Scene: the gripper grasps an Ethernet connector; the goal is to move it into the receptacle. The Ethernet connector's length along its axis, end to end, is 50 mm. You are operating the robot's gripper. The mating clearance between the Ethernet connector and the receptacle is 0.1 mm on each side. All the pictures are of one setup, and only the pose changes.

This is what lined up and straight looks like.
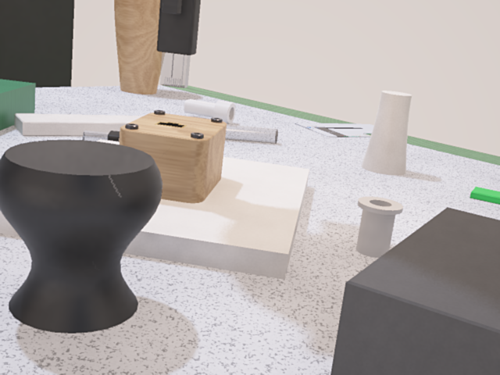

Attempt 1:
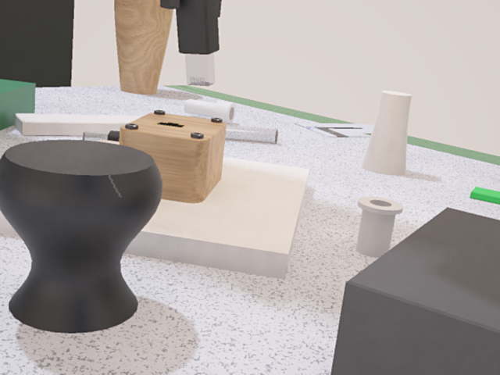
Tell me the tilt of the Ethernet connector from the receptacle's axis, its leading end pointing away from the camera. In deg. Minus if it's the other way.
+5
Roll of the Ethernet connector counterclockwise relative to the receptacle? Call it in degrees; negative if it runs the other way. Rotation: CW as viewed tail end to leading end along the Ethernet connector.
-15

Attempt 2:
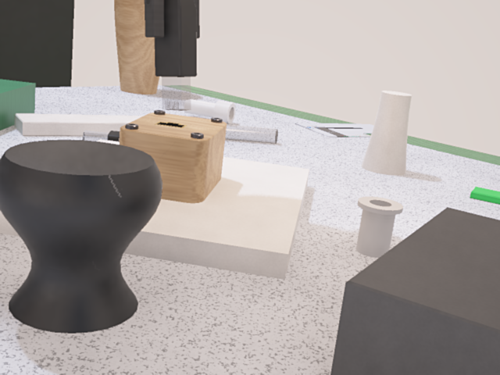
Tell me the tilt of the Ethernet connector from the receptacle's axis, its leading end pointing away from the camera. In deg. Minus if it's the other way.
-5
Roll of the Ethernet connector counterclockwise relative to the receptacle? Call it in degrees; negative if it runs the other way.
-25

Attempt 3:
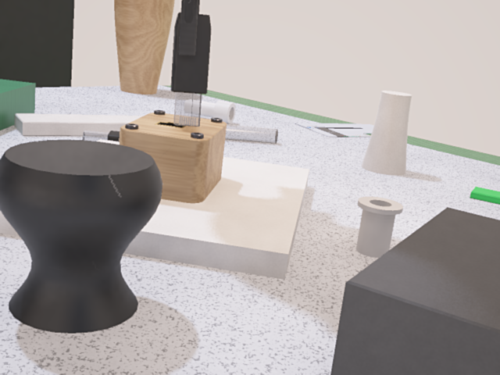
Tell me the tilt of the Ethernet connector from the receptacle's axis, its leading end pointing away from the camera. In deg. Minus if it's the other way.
-7
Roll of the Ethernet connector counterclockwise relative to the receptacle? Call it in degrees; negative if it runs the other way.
+19

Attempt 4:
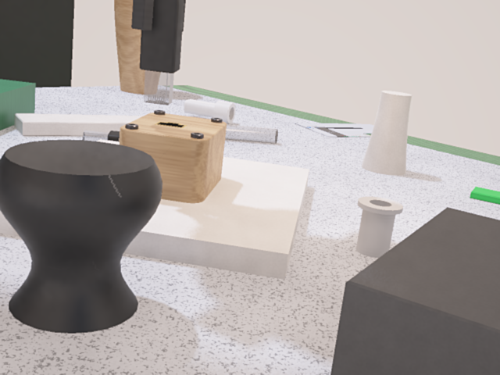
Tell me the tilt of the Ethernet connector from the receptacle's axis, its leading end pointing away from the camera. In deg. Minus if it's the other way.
+3
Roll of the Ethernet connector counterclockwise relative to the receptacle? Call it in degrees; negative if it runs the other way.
+1

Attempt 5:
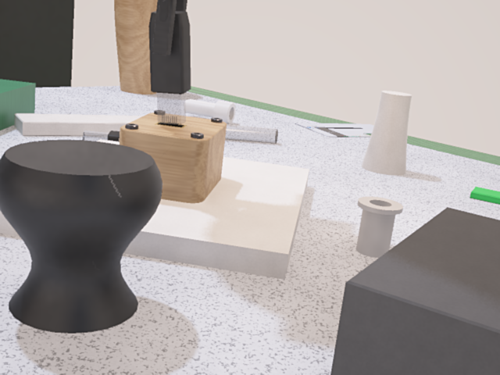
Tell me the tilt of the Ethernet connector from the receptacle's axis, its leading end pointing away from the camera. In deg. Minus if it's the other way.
+4
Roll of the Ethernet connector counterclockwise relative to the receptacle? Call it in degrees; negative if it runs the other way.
-5

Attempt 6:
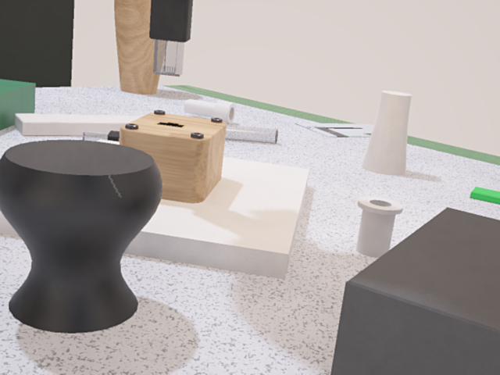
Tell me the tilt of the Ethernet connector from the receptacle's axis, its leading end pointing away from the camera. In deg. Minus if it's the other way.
+3
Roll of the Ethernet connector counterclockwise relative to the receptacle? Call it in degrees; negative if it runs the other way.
+4

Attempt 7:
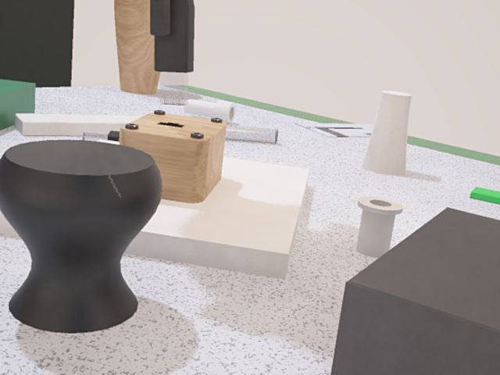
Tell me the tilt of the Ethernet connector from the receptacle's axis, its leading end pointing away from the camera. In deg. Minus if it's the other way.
-4
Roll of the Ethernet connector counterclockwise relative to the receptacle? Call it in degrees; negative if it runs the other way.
-2
